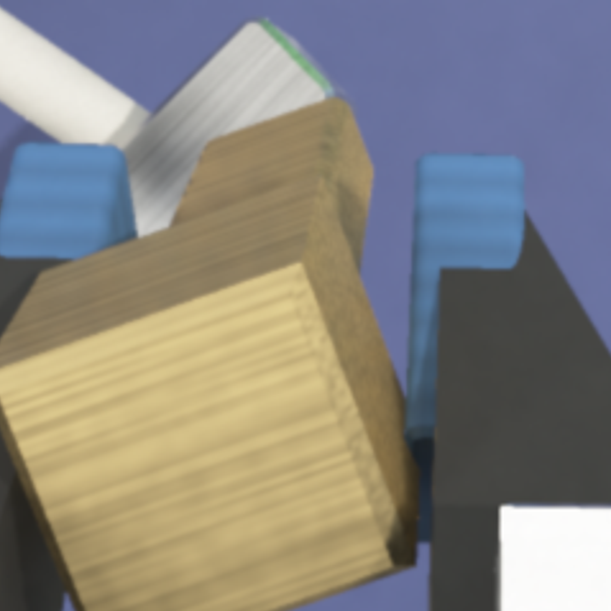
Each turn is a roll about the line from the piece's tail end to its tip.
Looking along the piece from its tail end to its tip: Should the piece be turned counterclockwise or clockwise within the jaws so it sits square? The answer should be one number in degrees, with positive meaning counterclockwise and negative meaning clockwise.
-21.5

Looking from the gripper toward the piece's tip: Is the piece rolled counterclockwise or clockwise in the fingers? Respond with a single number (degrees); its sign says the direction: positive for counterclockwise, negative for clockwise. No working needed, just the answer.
21.5
